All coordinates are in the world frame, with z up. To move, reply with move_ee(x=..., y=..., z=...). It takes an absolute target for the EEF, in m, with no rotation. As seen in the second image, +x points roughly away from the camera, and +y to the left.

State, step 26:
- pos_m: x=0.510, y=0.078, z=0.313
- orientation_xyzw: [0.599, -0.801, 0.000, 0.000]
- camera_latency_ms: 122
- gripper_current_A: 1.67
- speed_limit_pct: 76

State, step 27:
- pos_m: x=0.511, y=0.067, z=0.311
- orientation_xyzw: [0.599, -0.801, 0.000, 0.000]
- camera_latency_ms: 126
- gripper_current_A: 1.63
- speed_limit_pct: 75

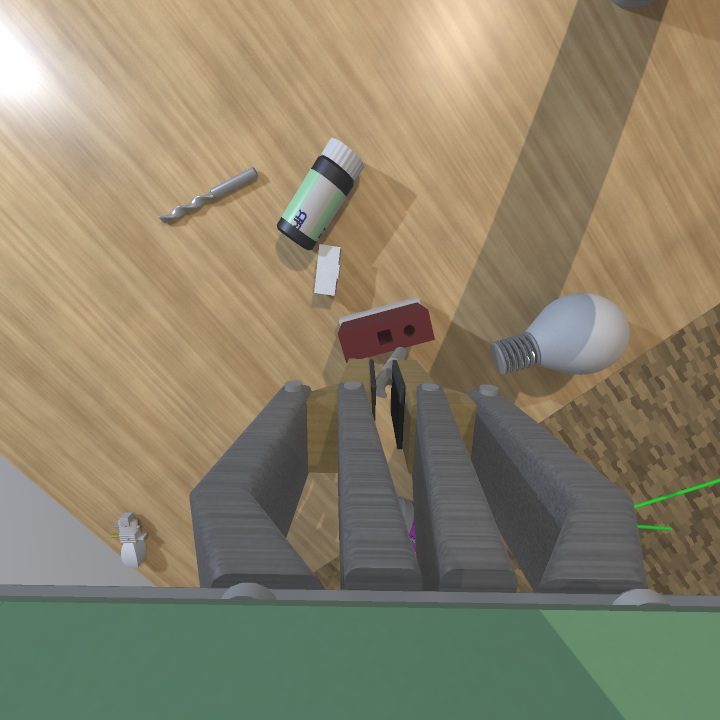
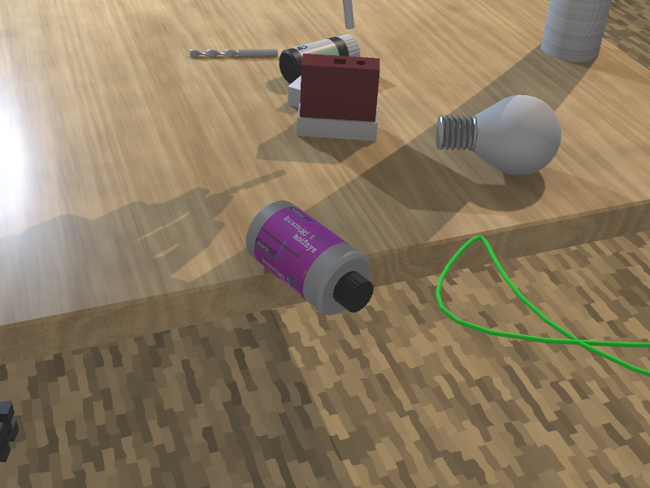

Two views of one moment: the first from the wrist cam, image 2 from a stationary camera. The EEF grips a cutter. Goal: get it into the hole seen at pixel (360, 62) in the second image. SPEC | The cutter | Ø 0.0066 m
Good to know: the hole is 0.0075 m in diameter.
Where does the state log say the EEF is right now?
x=0.511, y=0.067, z=0.311
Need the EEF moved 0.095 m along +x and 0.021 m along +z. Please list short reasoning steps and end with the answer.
Now at x=0.511, y=0.067, z=0.311
Move by x=0.095, y=0.000, z=0.021
x: 0.511 + 0.095 = 0.606
y: 0.067 + 0.000 = 0.067
z: 0.311 + 0.021 = 0.332
=> move_ee(x=0.606, y=0.067, z=0.332)
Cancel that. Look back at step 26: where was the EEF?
x=0.510, y=0.078, z=0.313
